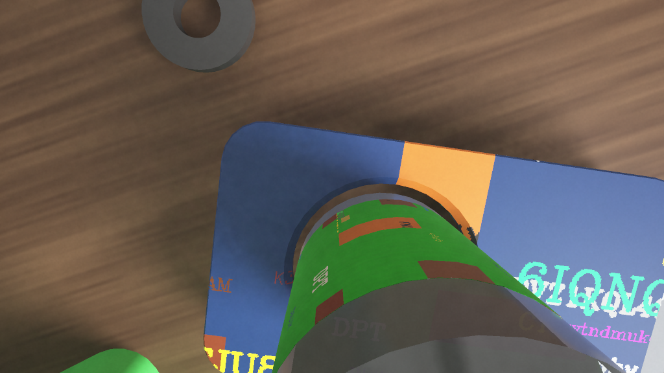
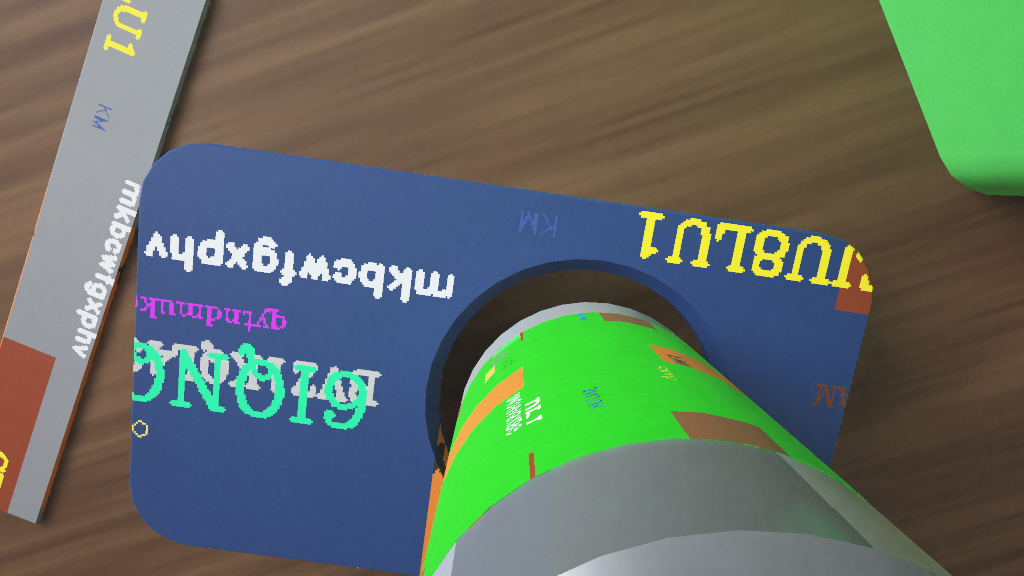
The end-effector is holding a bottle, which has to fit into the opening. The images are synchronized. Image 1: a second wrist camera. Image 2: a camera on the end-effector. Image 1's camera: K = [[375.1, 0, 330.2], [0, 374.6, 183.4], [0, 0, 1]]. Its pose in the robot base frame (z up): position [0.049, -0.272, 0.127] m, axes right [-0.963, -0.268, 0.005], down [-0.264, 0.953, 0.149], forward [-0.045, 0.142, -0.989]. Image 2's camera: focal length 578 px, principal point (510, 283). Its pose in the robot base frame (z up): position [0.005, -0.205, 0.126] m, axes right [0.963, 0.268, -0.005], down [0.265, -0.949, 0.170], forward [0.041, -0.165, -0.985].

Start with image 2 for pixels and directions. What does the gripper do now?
It's lined up and straight, so push it straight in.
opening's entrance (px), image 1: (382, 274)
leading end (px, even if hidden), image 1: (379, 271)
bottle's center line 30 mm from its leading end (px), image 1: (400, 335)
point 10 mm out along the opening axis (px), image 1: (388, 291)
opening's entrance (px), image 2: (577, 410)
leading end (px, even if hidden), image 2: (584, 422)
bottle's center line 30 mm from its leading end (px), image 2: (617, 524)
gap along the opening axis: 1.4 mm
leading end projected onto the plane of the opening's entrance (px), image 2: (583, 419)
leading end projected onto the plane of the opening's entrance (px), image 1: (378, 269)
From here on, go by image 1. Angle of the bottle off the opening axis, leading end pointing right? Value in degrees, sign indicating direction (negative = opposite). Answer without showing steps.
0
